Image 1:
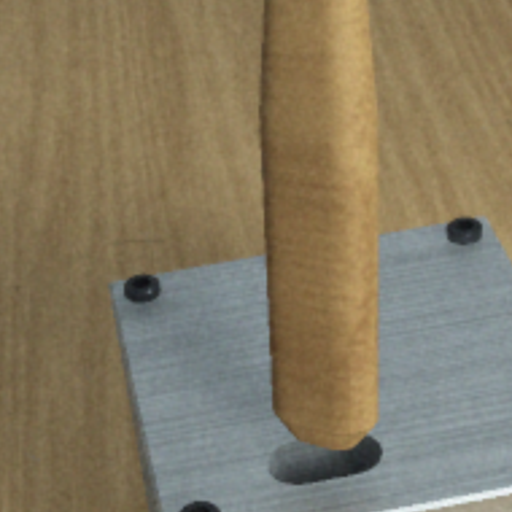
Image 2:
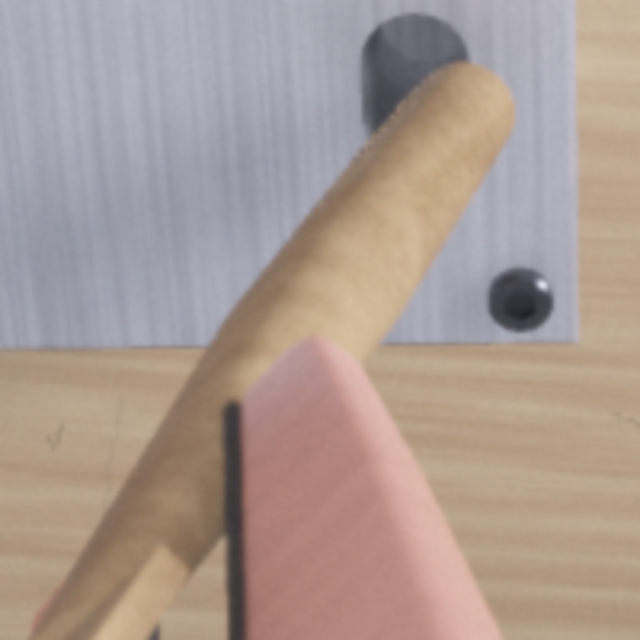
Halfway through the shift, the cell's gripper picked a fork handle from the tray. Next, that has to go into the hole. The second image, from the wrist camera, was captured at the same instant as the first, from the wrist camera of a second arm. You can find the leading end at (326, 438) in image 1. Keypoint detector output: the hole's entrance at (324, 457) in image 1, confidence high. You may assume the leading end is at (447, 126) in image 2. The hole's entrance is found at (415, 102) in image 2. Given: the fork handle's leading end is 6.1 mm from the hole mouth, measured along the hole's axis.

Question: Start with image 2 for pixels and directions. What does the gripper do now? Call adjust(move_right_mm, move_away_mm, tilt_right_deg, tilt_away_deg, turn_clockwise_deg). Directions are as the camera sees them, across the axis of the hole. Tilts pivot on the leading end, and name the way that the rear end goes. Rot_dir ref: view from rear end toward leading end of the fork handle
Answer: adjust(-3.0, 0.2, 11, 3, -43)

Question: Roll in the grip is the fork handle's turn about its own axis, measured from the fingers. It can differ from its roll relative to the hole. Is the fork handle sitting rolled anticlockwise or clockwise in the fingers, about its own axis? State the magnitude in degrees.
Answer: clockwise, 1°
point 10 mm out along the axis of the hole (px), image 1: (320, 404)
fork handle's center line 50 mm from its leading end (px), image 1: (317, 83)
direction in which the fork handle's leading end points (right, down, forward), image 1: [0.04, 0.83, 0.56]
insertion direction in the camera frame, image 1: [0.08, 0.70, 0.71]
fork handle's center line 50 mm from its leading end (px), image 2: (294, 341)
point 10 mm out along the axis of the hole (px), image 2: (412, 142)
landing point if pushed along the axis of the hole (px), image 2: (448, 101)
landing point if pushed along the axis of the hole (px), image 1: (328, 470)
